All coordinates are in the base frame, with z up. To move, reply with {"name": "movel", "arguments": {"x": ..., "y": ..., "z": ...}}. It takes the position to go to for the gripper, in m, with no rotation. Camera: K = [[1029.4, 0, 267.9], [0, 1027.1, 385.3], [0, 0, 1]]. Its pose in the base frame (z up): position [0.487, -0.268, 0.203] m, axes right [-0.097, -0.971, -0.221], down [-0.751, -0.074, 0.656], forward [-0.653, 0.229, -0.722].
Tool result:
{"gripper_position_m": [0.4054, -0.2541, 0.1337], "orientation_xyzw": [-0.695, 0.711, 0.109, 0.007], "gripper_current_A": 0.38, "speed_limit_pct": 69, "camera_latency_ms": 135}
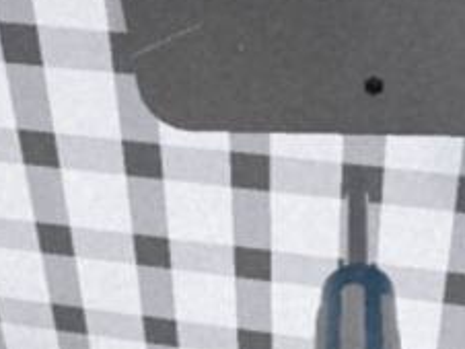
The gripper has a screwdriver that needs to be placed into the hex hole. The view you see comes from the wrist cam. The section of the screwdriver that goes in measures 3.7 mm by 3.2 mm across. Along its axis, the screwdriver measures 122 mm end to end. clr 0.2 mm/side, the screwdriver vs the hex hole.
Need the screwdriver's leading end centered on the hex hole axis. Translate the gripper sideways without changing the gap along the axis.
{"name": "movel", "arguments": {"x": 0.4074, "y": -0.2525, "z": 0.1337}}
